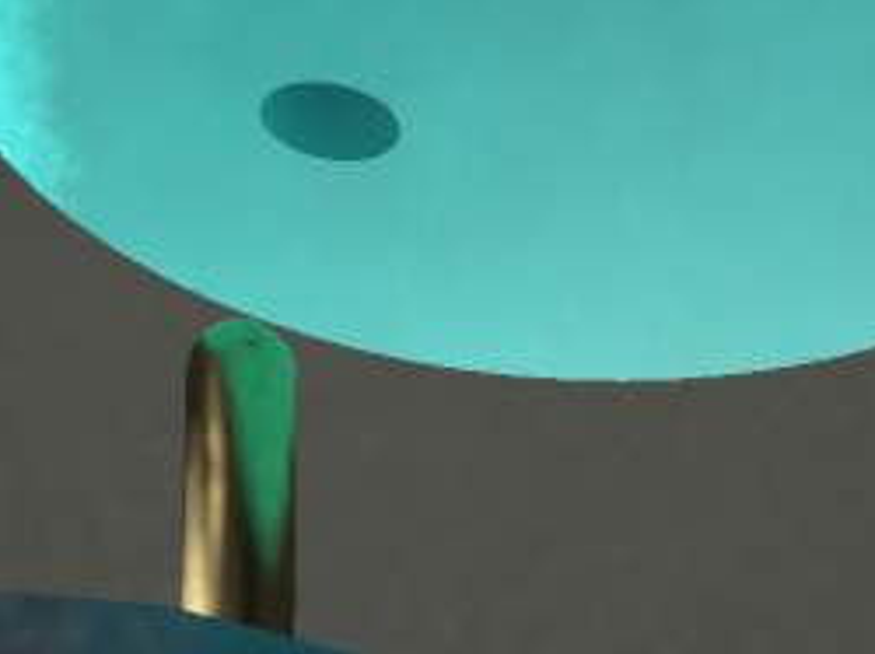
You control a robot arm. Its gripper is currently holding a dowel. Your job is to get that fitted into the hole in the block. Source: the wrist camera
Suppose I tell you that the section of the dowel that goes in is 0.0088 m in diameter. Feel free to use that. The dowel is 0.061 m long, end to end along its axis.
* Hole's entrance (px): [330, 123]
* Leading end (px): [242, 324]
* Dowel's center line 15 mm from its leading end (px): [240, 509]
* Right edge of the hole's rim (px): [399, 136]
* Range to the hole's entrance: 10.8 cm
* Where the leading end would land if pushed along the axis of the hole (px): [257, 212]
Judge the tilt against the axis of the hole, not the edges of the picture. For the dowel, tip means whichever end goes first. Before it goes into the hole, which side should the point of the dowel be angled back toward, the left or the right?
It should be angled back toward the right.
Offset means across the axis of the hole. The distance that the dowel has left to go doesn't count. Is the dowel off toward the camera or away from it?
away
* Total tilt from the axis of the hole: 6.8°
